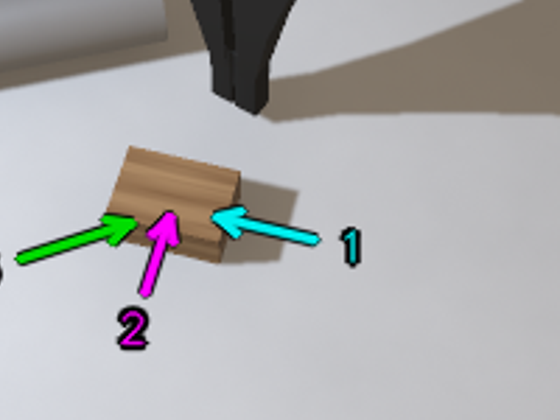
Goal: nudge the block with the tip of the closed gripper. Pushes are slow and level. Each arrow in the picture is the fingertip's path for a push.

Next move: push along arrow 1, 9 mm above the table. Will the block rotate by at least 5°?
No
